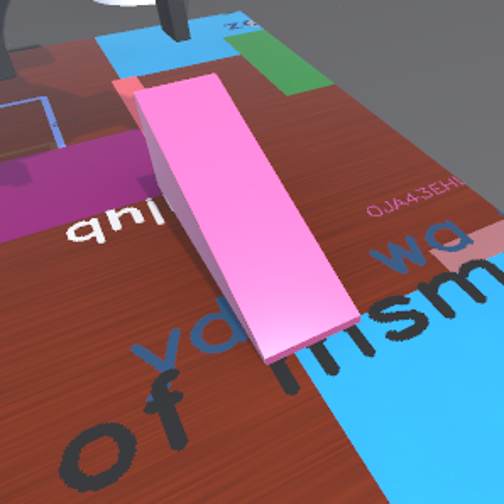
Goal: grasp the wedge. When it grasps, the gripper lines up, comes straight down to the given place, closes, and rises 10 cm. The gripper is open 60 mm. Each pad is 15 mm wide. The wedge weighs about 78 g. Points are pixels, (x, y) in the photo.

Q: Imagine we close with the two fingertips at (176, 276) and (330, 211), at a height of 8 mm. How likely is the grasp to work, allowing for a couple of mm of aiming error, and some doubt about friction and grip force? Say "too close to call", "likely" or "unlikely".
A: likely
